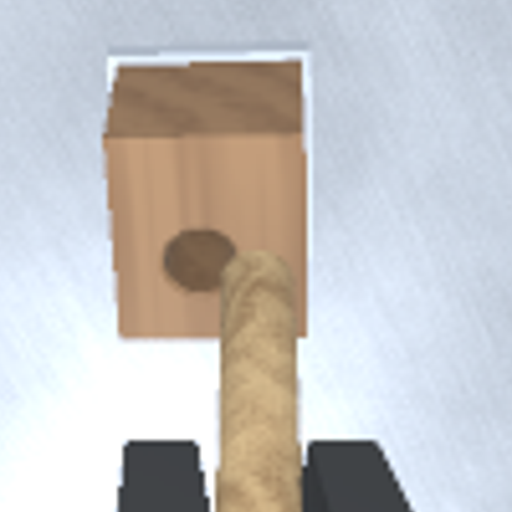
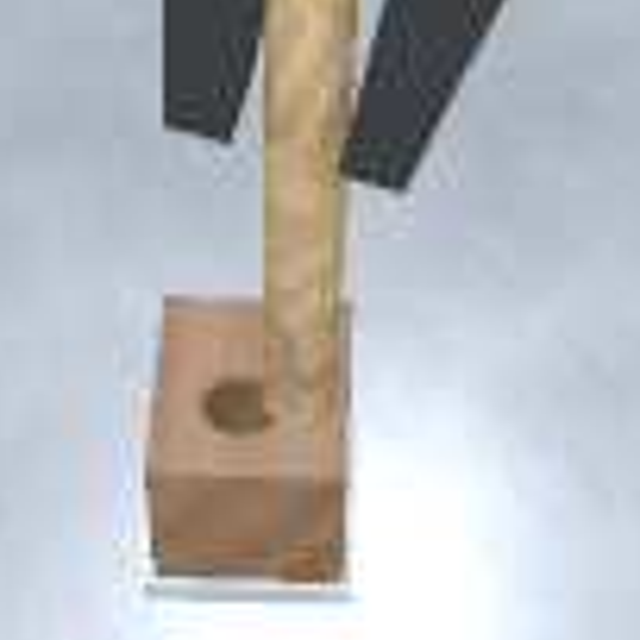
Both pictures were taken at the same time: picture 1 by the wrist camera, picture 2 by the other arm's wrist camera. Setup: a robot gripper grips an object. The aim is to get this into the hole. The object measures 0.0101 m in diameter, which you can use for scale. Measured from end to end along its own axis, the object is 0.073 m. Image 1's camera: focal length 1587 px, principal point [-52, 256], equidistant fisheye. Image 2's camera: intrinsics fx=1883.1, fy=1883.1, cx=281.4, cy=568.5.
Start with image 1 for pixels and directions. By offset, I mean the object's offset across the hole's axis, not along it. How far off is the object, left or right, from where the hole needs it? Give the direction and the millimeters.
8.1 mm right
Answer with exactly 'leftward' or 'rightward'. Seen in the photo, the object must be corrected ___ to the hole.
leftward
